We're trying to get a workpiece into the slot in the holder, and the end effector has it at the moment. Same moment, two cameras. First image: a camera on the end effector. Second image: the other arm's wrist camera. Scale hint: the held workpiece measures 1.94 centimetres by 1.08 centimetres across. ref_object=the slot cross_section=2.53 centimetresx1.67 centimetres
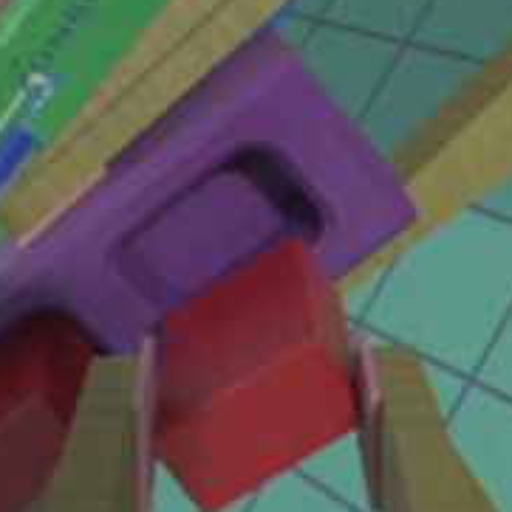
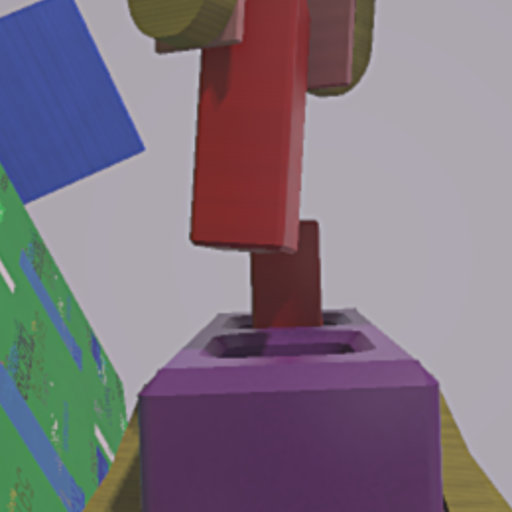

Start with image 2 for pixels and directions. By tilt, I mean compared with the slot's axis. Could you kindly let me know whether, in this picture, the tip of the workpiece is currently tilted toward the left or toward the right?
The tip is tilted toward the left.
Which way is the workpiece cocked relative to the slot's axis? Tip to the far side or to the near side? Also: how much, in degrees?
1° to the near side
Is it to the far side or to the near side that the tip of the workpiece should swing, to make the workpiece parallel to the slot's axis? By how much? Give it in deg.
1° to the far side
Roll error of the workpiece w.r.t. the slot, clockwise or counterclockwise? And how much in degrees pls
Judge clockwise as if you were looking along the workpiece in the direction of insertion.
6° clockwise
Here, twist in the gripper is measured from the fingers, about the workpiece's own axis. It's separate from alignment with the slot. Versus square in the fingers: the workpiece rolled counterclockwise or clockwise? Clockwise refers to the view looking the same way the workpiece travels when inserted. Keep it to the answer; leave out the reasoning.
Counterclockwise
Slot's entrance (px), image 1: (221, 248)
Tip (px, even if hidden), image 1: (254, 307)
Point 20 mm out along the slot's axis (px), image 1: (232, 314)
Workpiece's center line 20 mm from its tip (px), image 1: (256, 378)
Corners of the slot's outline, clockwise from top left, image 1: (103, 262), (257, 140), (337, 233), (187, 350)
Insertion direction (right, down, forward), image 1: [-0.14, -0.31, 0.94]
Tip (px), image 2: (247, 250)
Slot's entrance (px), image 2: (287, 342)
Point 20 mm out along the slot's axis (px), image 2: (282, 179)
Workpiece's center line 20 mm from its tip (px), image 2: (256, 88)
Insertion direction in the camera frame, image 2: [0.03, 1.00, 0.01]
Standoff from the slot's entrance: 11 mm
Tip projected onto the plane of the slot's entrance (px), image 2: (250, 343)
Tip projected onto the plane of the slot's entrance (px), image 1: (246, 270)
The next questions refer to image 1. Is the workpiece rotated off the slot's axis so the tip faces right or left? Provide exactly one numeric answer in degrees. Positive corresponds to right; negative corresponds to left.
4
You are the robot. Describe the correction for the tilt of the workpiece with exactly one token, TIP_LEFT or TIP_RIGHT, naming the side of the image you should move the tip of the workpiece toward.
TIP_LEFT
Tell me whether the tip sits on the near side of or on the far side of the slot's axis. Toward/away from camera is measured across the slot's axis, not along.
Far side
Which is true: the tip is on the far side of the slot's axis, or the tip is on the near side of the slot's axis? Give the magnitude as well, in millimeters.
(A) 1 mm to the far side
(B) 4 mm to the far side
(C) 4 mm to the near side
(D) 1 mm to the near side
B
